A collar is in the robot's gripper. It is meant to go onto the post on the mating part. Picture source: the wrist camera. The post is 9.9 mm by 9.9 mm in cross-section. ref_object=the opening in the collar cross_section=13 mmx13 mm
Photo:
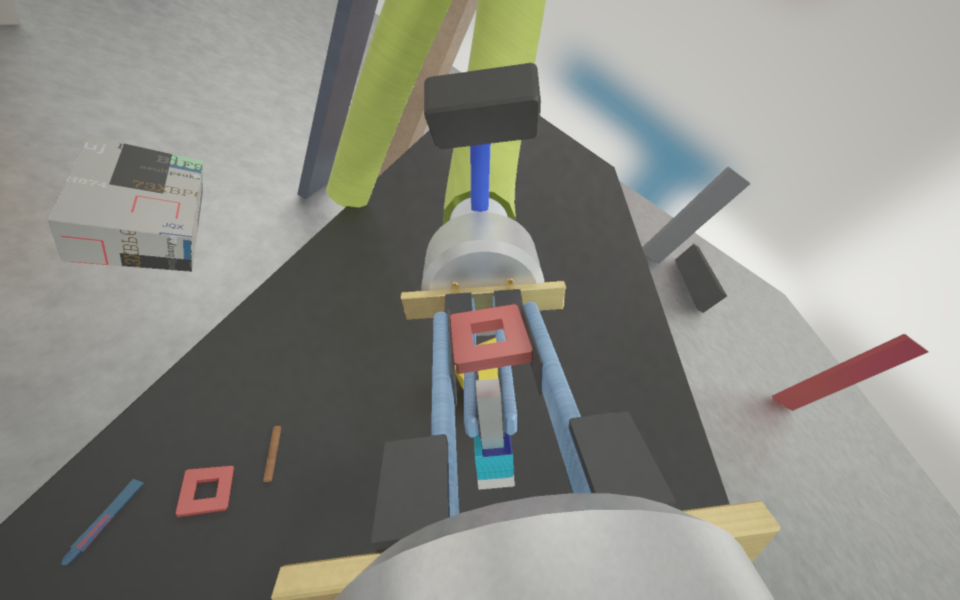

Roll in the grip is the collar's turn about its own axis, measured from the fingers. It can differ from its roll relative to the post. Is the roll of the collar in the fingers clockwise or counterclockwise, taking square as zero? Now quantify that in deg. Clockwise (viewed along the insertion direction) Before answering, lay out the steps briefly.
Across its leading end, its midline runs from [454, 348] to [524, 336]
Square in the fingers, that would run from [454, 347] to [524, 337]
So it's rolled about 2° counterclockwise
Answer: 2° counterclockwise
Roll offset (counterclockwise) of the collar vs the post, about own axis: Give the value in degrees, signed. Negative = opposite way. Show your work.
Across its leading end, its midline runs from [454, 348] to [524, 336]
Matched to the post, that would run from [454, 346] to [525, 338]
So it's rolled about 4° counterclockwise
Answer: 4
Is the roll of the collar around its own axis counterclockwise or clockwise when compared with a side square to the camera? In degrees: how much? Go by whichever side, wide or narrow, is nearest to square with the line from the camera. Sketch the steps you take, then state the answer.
Across its leading end, its midline runs from [454, 348] to [524, 336]
Square to the camera, that would run from [454, 346] to [525, 338]
So it's rolled about 4° counterclockwise
Answer: 4° counterclockwise
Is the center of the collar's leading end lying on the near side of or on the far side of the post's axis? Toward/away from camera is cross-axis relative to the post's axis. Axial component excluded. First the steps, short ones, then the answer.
Leading end at [489, 342], post at [488, 388]
Gap along the axis ≈ 22.4 mm
Pushed straight on, it lands at [492, 381]
Its miss has a component of 6.2 px to the far side
Scale that way ≈ 1.77 px/mm
Offset = 6.2 / 1.77 = 3.5 mm
Answer: Far side
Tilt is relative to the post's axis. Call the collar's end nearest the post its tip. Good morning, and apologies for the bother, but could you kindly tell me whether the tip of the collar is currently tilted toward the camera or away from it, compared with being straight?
Away
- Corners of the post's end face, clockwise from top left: [475, 380], [498, 378], [500, 396], [476, 398]
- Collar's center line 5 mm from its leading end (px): [488, 333]
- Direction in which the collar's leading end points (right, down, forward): [0.10, 0.79, 0.60]
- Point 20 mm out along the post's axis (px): [485, 353]
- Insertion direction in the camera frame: [0.07, 0.82, 0.56]
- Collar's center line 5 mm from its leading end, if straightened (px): [488, 332]
